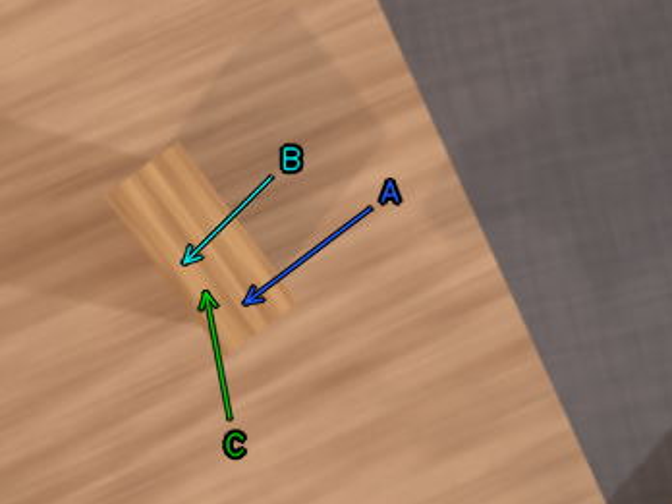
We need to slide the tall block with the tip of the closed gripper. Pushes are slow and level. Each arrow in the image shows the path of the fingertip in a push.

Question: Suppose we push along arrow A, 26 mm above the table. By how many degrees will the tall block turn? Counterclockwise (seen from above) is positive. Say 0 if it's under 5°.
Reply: -35
